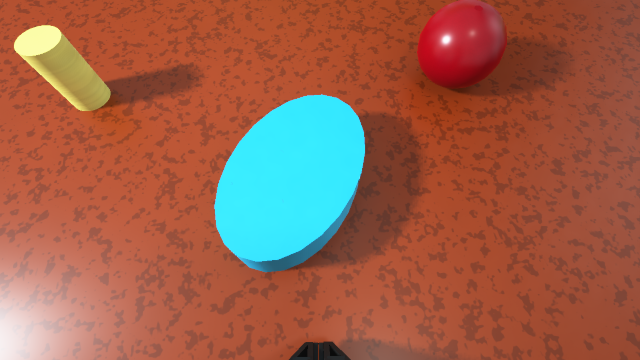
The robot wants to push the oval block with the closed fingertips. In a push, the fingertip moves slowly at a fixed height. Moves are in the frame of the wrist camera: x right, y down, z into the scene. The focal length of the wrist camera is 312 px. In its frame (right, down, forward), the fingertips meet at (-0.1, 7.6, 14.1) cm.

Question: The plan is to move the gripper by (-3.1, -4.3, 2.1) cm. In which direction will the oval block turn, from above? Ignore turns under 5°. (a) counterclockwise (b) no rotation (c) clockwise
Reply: c

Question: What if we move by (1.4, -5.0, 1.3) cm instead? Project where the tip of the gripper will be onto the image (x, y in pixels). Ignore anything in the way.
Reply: (346, 233)
